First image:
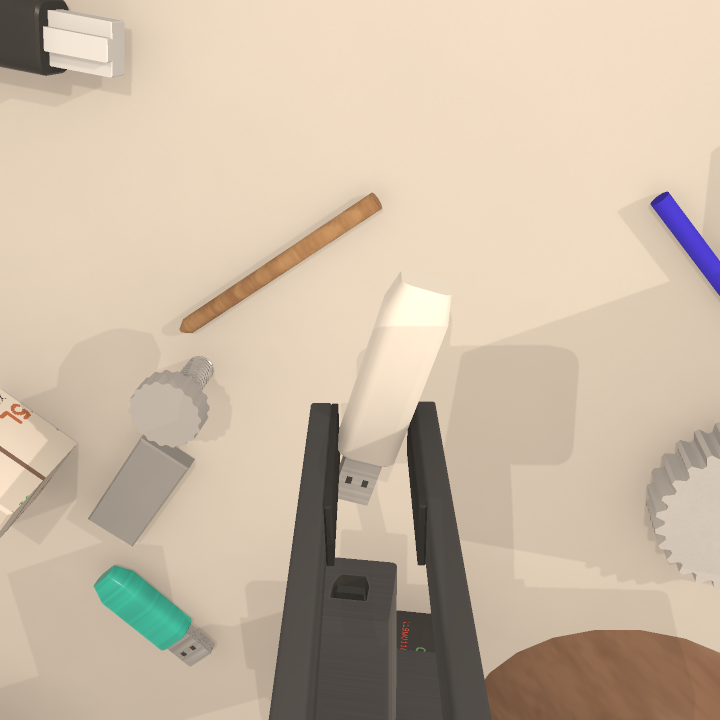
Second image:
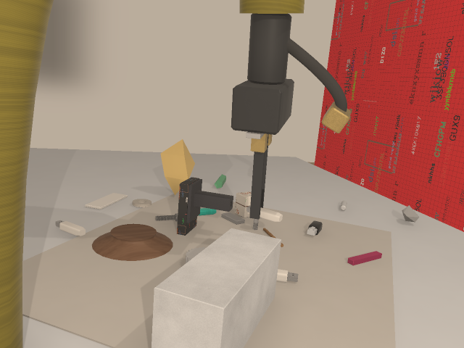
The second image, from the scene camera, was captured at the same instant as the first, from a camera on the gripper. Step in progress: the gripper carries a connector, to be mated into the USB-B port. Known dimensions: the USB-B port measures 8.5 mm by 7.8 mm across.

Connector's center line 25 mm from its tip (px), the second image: (263, 213)
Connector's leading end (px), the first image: (349, 491)
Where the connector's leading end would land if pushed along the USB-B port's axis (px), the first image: (352, 576)
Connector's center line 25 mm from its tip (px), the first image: (383, 398)
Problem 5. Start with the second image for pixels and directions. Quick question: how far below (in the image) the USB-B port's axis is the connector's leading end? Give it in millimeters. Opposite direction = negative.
3.3
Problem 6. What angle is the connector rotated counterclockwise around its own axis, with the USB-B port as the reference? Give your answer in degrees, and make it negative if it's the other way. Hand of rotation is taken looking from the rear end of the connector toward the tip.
8
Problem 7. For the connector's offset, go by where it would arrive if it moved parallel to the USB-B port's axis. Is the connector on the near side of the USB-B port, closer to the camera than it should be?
No
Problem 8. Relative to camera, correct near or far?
Near
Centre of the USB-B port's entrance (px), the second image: (231, 203)
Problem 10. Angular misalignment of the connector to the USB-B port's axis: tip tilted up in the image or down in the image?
Up
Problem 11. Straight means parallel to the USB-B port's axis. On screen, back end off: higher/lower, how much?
Lower, 6°
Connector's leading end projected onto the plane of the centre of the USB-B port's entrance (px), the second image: (231, 206)
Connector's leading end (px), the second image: (247, 208)
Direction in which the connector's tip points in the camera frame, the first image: [-0.28, 0.84, 0.46]
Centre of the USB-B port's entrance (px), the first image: (350, 587)
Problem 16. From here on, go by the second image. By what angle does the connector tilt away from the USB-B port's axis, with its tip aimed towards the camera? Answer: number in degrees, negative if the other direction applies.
-17
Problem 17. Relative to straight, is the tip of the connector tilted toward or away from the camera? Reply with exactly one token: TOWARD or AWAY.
AWAY
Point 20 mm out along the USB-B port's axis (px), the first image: (348, 518)
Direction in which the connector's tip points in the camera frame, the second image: [-0.83, -0.20, 0.52]
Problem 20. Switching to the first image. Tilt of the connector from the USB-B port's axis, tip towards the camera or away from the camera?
Away
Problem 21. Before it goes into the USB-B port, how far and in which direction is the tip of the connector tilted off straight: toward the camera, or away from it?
2° away from the camera
